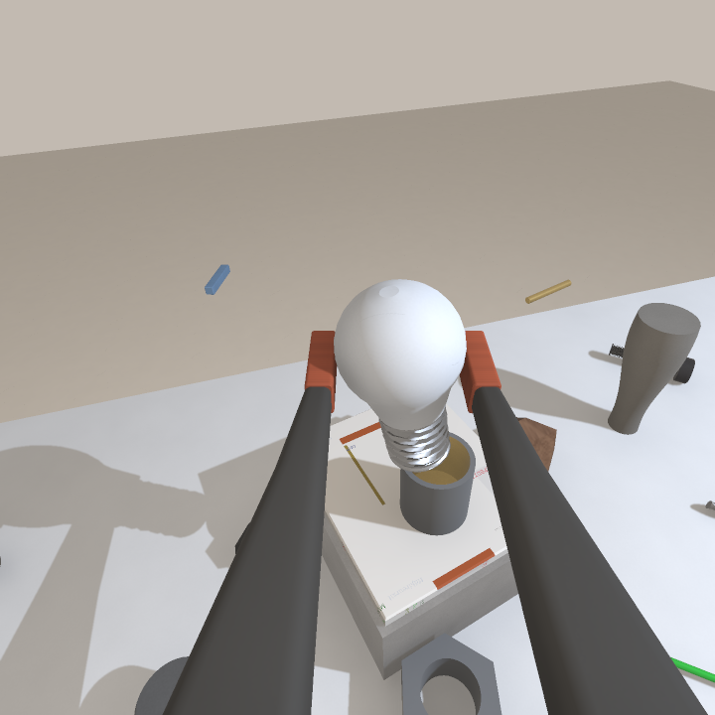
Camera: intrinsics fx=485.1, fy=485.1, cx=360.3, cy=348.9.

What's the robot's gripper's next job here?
Tilt the held workpiece's top 9° right and 2° away from the camera, pivoting on its lower end. Shift the held workpiece 8.1 mm right and 5.2 mm away from the camera. Then slide it straight in.
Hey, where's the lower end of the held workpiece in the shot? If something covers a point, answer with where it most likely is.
[418, 447]
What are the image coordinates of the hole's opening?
[437, 457]
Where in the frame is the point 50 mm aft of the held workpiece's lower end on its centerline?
[401, 354]
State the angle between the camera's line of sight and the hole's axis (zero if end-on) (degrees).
39°
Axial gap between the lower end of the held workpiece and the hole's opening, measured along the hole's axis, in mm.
11.9 mm
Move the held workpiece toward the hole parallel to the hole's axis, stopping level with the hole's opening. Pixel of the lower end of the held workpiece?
[417, 465]
